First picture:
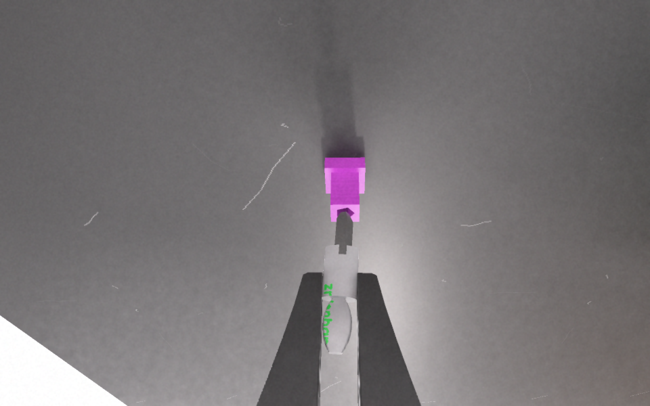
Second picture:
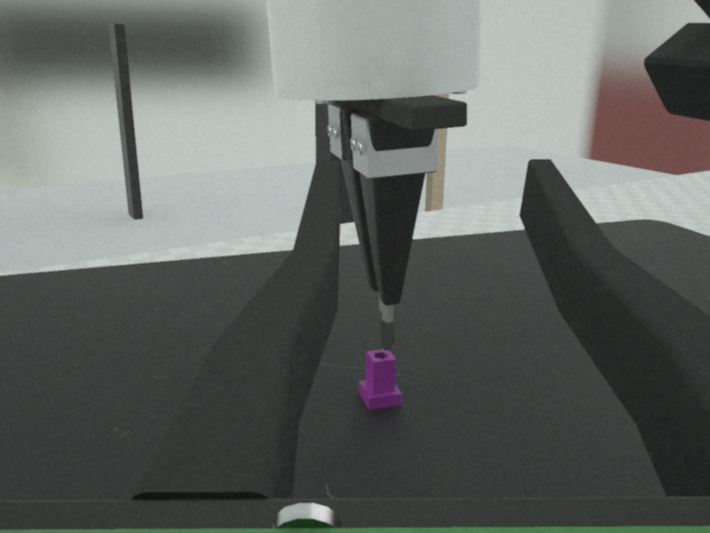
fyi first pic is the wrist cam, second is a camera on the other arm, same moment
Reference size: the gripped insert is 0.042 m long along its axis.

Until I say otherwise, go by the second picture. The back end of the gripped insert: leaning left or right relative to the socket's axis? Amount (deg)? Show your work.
Tip at [387, 349]
10 mm back along its center line: [386, 323]
If it were straight, that would be at [388, 323]
The difference has a component of 1.5 px left
At about 2.8 px/mm, that's 1.5 / 2.8 = 0.5 mm
Its back end leans asin(0.5 / 10) = 3° that way, so its tip points right
Answer: Left, 3°
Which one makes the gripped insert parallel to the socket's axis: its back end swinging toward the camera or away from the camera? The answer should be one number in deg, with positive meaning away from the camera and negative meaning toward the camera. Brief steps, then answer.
If it were straight, the gripped insert would be seen about 64° from end-on
It's seen about 66° from end-on
Its back end leans 66 - 64 = 2° away from the camera, so its tip points toward the camera
Answer: -2
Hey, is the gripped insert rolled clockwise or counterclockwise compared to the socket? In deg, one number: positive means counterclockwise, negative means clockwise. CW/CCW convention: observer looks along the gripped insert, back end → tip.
-1
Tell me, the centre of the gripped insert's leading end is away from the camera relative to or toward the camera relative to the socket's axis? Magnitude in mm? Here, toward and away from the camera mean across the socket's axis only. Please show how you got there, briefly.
The second picture: tip at [387, 349], socket at [381, 355]
The first picture: tip at [344, 213], socket at [345, 213]
Let g be the gap along the axis, d the offset away from the second picture's camera, and s the offset to the right in the second picture
s ≈ 2.3 mm
In the second picture it looks 2.2 mm out along the axis: 0.89 g + 0.45 d = 2.2
In the first picture it looks -0.1 mm across the axis (right is positive): -0.95 d + 0.32 s = -0.1
Solving: g = 2.0 mm, d = 0.9 mm
Answer: Away, 0.9 mm
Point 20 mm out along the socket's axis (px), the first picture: [345, 270]
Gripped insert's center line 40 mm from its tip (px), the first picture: [335, 344]
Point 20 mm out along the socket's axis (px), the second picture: [382, 304]
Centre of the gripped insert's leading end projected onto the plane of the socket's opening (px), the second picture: [387, 354]
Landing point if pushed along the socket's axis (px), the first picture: [344, 208]
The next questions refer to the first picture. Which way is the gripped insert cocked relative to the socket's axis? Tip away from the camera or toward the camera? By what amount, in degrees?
Toward, 2°
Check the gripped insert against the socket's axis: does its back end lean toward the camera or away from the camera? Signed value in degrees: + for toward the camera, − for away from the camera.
-2
